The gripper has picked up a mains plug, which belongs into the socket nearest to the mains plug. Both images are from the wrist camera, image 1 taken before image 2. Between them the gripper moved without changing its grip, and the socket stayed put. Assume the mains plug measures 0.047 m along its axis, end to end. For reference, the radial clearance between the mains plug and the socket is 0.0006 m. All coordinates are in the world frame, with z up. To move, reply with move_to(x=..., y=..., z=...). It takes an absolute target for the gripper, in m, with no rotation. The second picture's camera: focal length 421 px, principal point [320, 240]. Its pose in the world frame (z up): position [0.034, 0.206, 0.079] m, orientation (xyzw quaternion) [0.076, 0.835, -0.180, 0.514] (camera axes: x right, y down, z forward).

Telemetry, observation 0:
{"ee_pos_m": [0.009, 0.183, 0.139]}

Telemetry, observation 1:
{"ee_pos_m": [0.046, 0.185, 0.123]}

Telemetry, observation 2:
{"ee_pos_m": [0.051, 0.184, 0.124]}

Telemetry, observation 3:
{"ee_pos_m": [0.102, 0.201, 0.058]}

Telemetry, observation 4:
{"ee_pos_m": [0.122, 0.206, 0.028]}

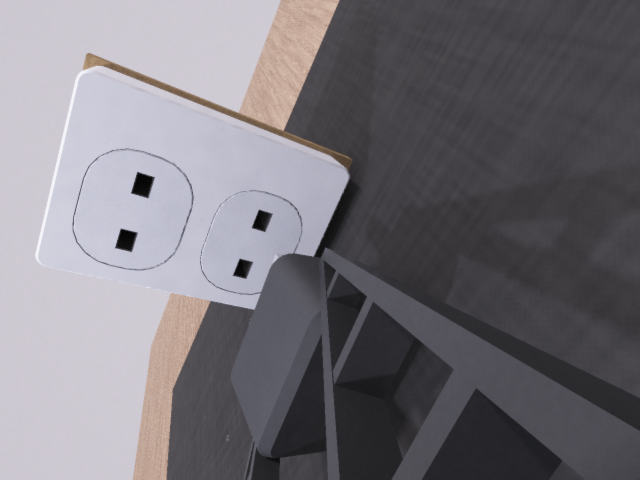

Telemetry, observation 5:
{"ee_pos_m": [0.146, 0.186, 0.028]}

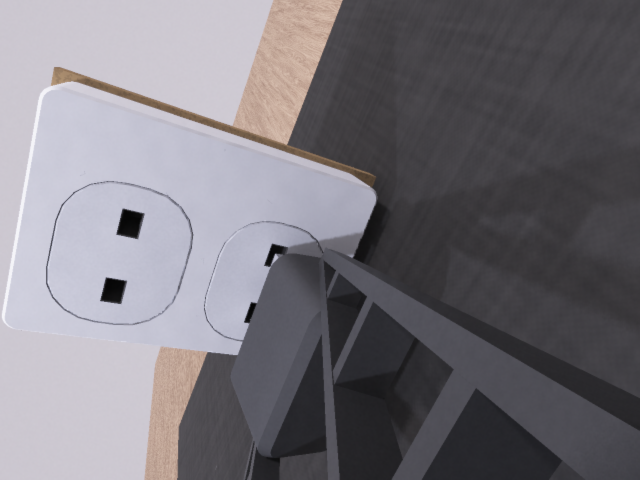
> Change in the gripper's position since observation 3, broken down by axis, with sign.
[0.044, -0.015, -0.030]
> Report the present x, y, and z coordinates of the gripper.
[0.146, 0.186, 0.028]
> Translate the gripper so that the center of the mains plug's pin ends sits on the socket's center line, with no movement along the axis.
move_to(x=0.145, y=0.185, z=0.028)
